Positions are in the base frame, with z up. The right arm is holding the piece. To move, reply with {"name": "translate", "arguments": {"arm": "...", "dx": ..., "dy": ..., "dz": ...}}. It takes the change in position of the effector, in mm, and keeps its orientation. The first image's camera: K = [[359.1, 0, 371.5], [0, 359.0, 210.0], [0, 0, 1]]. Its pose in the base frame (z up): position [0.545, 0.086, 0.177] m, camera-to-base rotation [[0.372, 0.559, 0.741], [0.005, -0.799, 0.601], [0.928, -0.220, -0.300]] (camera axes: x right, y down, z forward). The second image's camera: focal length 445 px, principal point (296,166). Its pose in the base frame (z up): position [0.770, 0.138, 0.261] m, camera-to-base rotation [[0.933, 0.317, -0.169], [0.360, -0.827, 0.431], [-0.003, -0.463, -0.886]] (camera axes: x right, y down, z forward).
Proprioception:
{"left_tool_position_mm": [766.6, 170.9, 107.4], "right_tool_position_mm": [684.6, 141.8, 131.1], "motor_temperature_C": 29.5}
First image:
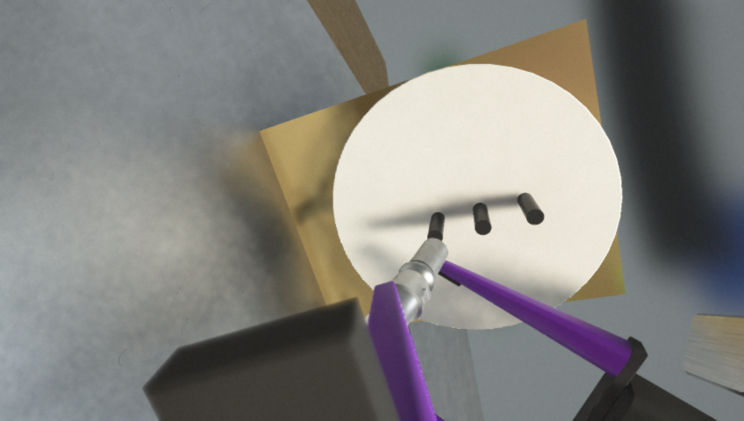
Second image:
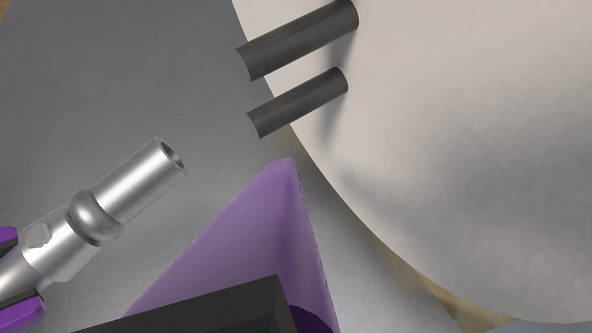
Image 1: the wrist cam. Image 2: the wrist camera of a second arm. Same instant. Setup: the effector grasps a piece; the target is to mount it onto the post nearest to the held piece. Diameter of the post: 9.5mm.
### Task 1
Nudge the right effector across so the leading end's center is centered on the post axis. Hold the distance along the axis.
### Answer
{"name": "translate", "arguments": {"arm": "right", "dx": 2.2, "dy": -1.6, "dz": -2.3}}

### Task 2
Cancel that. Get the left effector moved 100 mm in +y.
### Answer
{"name": "translate", "arguments": {"arm": "left", "dx": 0.0, "dy": 100.0, "dz": 0.0}}
